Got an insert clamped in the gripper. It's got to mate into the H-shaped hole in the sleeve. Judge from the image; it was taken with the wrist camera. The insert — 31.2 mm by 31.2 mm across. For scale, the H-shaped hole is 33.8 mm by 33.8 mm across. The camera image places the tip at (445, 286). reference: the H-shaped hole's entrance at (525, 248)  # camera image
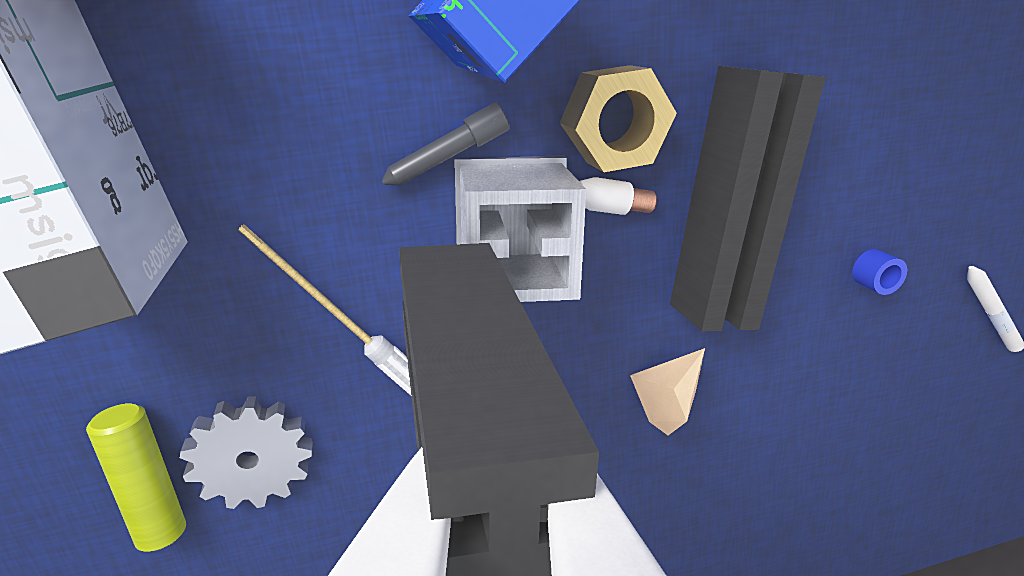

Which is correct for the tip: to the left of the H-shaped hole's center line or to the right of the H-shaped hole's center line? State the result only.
Left
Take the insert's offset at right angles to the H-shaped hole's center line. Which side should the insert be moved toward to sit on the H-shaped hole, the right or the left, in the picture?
right
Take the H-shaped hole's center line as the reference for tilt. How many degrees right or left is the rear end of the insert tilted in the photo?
4.8° right.
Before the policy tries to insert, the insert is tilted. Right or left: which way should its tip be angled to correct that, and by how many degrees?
Right, 4.8 degrees
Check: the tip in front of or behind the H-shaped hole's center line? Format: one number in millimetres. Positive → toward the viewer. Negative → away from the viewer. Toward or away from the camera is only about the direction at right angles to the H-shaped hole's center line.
-3
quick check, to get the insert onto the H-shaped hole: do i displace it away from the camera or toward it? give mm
toward the camera, 3 mm
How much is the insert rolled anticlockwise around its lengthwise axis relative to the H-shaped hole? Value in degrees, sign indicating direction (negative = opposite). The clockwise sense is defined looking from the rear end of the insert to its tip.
-0.4
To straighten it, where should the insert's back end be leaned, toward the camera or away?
It should be leaned toward the camera.
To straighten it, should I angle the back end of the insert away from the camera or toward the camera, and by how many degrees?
Toward the camera, 2.0 degrees
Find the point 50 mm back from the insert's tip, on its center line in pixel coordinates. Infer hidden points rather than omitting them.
(465, 356)
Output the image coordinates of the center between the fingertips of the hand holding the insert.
(500, 436)
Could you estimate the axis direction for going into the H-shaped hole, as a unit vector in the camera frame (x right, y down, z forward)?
[-0.12, -0.38, 0.92]
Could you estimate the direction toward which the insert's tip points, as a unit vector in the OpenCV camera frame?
[-0.21, -0.39, 0.90]
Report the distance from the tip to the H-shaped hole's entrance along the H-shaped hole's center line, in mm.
11 mm
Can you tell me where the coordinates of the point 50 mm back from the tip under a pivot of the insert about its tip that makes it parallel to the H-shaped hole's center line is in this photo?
(449, 354)
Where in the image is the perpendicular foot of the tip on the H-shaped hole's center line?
(529, 258)
